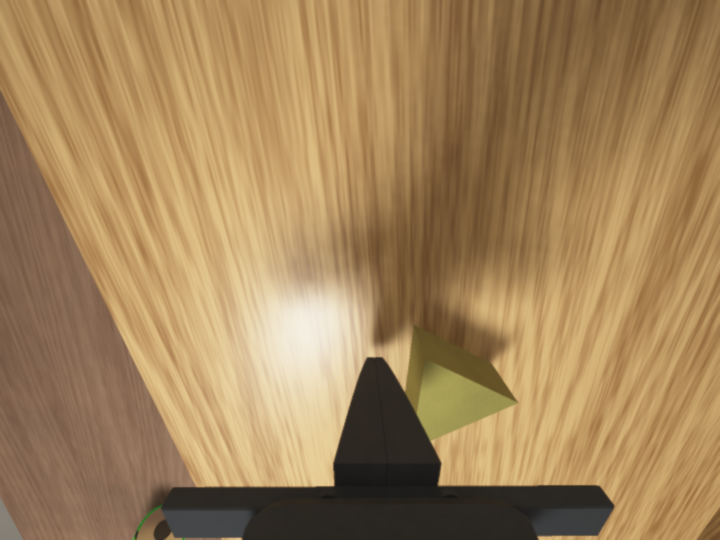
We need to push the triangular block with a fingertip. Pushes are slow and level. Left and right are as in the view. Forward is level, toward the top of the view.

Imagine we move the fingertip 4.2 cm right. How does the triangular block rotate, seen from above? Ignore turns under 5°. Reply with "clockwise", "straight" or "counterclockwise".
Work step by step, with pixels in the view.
The push goes from (374, 362) to (452, 362).
In the view, it goes mostly right.
The center of mass is at (442, 384). Projected to the push's height, it's at (440, 379).
The push's line passes above the center of mass.
Pushing right, above the center of mass, turns it clockwise.
Answer: clockwise
